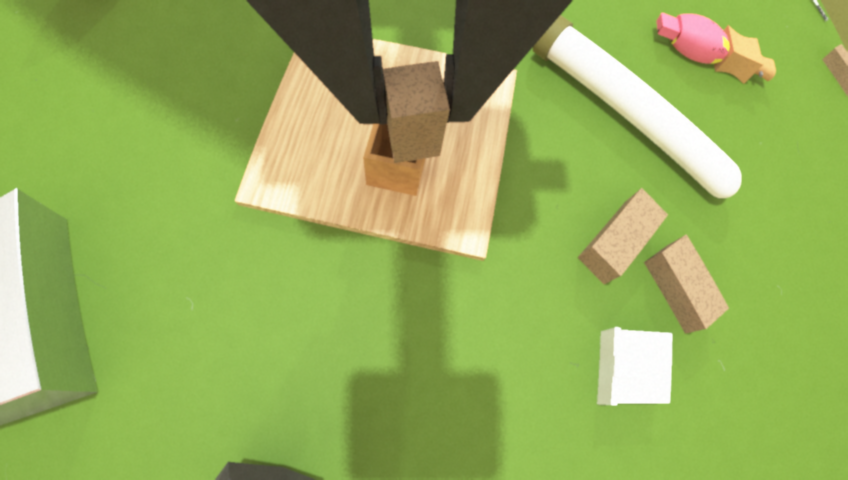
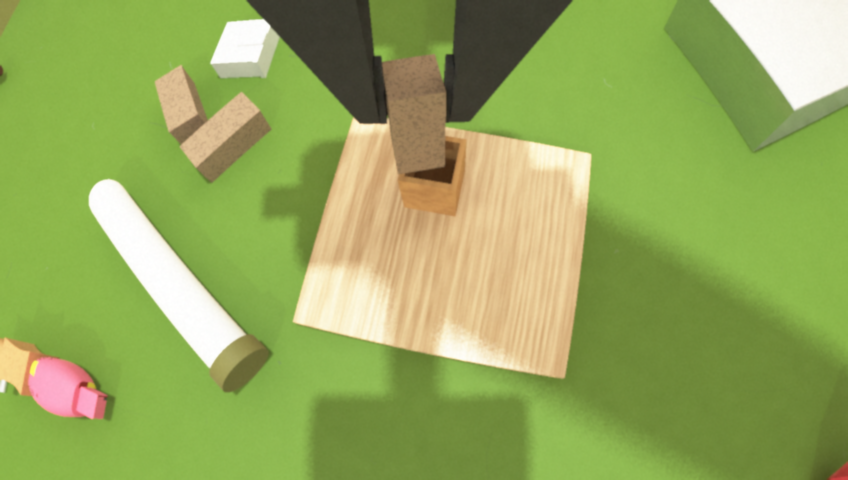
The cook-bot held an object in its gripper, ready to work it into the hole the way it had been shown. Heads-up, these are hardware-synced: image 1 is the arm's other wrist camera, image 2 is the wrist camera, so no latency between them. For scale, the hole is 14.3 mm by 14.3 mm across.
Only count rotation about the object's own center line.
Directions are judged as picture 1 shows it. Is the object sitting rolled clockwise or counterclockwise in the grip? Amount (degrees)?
Counterclockwise, 9°

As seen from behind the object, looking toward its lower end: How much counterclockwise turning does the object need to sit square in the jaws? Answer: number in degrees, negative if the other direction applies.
-9
